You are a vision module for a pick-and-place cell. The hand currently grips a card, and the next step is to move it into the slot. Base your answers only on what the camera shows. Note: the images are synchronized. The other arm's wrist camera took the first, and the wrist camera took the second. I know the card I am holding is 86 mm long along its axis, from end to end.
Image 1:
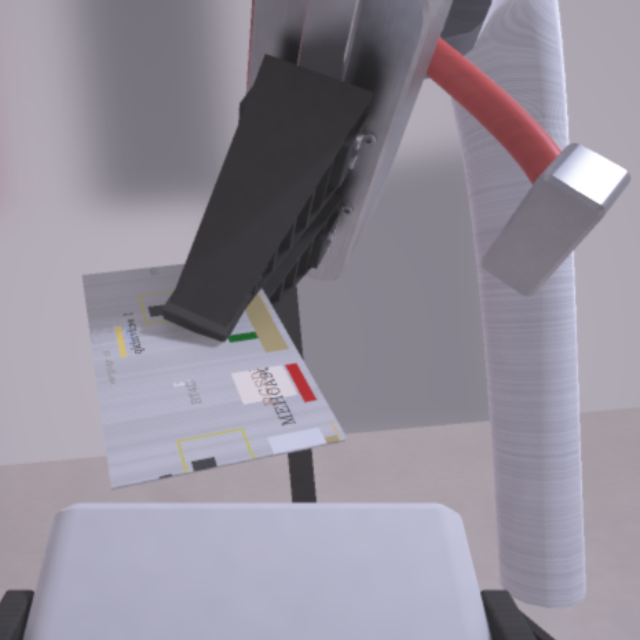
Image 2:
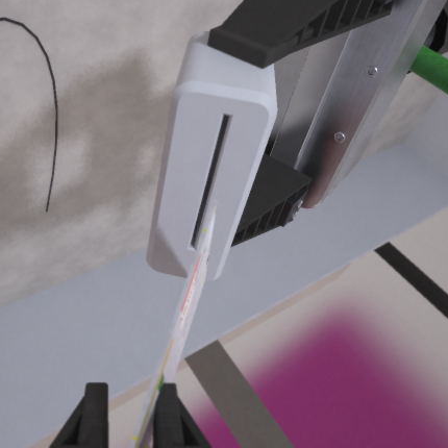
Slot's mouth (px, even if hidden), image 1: (283, 525)
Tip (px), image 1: (236, 463)
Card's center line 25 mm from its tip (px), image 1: (209, 388)
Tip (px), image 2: (208, 246)
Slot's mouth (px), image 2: (206, 191)
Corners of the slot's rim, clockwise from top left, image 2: (222, 118), (229, 119), (194, 248), (189, 247)
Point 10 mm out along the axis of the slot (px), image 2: (203, 213)
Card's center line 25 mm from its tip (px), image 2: (183, 324)
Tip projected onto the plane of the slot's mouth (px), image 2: (211, 217)
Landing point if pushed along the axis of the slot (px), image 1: (234, 518)
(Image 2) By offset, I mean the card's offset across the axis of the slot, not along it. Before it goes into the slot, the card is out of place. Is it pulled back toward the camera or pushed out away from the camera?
Pushed out
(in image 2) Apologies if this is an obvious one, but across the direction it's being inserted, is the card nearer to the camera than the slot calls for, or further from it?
further
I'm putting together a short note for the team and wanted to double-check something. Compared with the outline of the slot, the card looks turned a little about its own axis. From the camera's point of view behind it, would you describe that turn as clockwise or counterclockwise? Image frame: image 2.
Counterclockwise
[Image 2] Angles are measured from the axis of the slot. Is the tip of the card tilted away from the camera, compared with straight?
No
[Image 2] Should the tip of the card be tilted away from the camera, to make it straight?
Yes
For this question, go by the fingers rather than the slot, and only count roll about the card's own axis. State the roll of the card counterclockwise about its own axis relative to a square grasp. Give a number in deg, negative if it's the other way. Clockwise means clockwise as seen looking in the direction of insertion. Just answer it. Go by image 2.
5
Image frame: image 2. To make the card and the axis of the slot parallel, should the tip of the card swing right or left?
Left
